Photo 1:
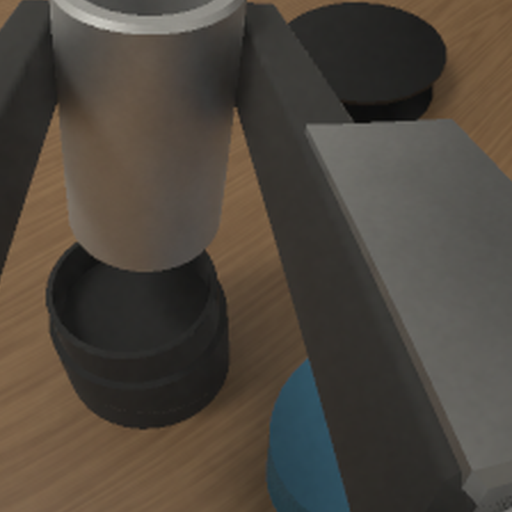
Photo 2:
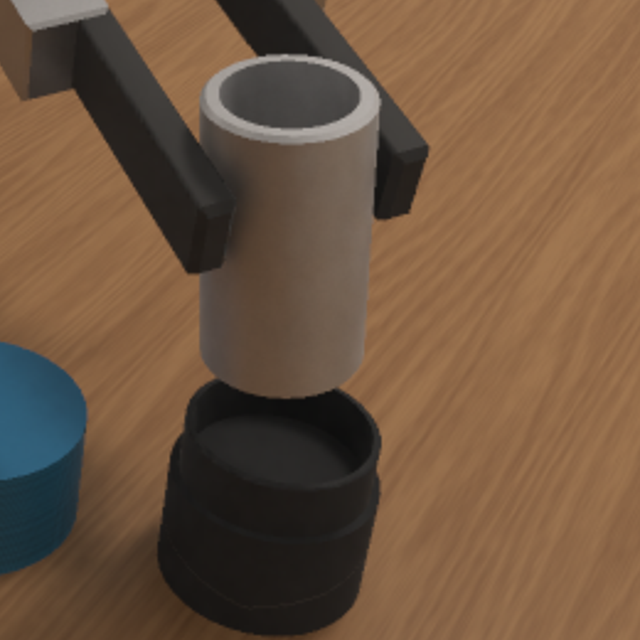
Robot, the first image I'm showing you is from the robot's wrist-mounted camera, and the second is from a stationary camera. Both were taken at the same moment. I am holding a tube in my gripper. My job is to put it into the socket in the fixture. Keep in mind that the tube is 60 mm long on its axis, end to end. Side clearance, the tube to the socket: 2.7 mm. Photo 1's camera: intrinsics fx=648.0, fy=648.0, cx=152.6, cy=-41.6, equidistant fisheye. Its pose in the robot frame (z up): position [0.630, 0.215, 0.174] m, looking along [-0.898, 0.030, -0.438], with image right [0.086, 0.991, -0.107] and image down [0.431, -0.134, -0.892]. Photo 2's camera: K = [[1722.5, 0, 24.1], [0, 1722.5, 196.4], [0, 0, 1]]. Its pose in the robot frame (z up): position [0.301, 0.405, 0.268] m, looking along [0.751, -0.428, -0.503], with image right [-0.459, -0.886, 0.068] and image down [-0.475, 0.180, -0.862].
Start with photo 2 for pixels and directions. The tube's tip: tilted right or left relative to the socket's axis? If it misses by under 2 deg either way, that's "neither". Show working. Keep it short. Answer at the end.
Tip at (281, 346)
50 mm back along its center line: (287, 139)
If it were straight, that would be at (318, 135)
The difference has a component of 28.9 px left
At about 5.23 px/mm, that's 28.9 / 5.23 = 5.5 mm
Its top leans asin(5.5 / 50) = 6° that way, so its tip points right
Answer: right
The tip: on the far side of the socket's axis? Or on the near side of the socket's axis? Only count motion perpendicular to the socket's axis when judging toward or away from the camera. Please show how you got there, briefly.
Photo 2: tip at (281, 346), socket at (283, 425)
Photo 1: tip at (144, 211), socket at (130, 284)
Let g be the gap along the axis, d the offset away from photo 2's camera, and s the offset to the right in photo 2
s ≈ -3.4 mm
In photo 2 it looks 16.0 mm out along the axis: 0.8 g + 0.6 d = 16.0
In photo 1 it looks 15.7 mm out along the axis: 0.59 g - 0.55 d + 0.6 s = 15.7
Solving: g = 24.5 mm, d = -6.0 mm
Answer: near side
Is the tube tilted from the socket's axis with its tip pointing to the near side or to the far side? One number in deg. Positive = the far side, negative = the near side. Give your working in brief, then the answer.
Tip at (281, 346)
50 mm back along its center line: (287, 139)
If it were straight, that would be at (318, 135)
The difference has a component of 7.2 px to the near side
At about 2.37 px/mm, that's 7.2 / 2.37 = 3.0 mm
Its top leans asin(3.0 / 50) = 3° that way, so its tip points to the far side
Answer: 3
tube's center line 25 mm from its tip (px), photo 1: (145, 129)
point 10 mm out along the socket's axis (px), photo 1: (124, 261)
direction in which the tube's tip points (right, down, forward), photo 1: [-0.02, 0.89, 0.45]
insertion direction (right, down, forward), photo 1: [0.11, 0.89, 0.44]
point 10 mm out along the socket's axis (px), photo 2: (290, 388)
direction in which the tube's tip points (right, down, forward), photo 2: [0.05, 0.84, 0.53]
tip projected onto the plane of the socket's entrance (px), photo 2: (264, 439)
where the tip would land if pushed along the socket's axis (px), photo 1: (156, 273)
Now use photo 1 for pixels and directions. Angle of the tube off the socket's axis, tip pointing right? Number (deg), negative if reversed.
-7
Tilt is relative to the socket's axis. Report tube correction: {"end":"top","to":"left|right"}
{"end":"top","to":"left"}
